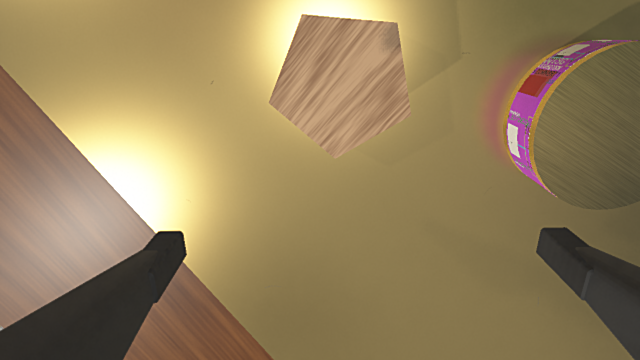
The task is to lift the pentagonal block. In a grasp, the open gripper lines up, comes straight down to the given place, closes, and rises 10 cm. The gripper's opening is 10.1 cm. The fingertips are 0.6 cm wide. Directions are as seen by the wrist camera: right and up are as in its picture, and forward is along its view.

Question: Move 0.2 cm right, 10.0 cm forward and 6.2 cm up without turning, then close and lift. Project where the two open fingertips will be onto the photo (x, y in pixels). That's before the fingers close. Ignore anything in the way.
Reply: (253, 100) and (438, 98)

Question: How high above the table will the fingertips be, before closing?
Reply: 1.0 cm

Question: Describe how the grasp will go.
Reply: It's held firmly, and lifts cleanly.

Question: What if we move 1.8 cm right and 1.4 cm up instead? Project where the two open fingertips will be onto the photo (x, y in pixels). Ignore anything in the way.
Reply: (246, 193) and (599, 190)

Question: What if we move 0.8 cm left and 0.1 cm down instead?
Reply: (159, 246) and (510, 243)

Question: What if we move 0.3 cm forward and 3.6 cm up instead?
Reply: (189, 119) and (530, 115)

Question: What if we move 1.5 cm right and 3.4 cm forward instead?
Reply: (258, 228) and (527, 226)

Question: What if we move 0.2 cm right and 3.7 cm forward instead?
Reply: (224, 227) and (487, 225)

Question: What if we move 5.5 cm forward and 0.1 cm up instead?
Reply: (230, 219) and (464, 216)

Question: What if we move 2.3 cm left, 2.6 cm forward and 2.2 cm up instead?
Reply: (146, 168) and (430, 165)
